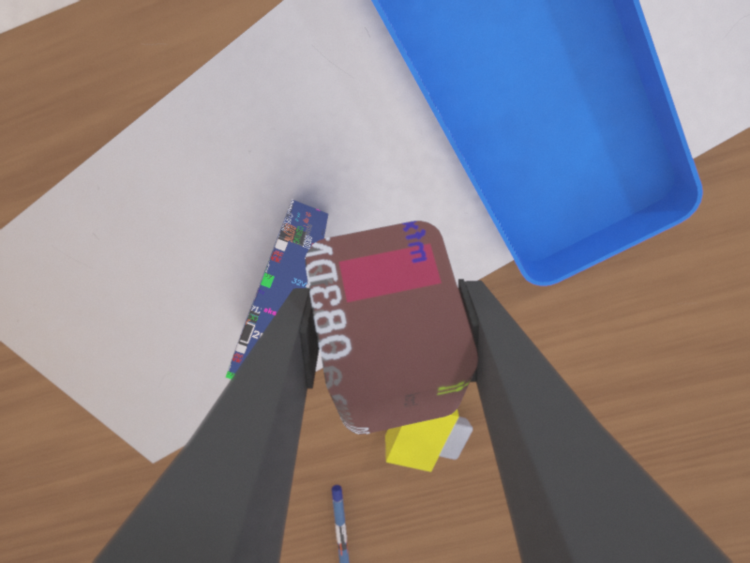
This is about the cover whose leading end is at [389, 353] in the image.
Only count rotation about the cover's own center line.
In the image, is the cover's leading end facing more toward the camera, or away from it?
Away
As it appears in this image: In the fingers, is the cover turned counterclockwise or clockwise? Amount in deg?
Counterclockwise, 10 degrees
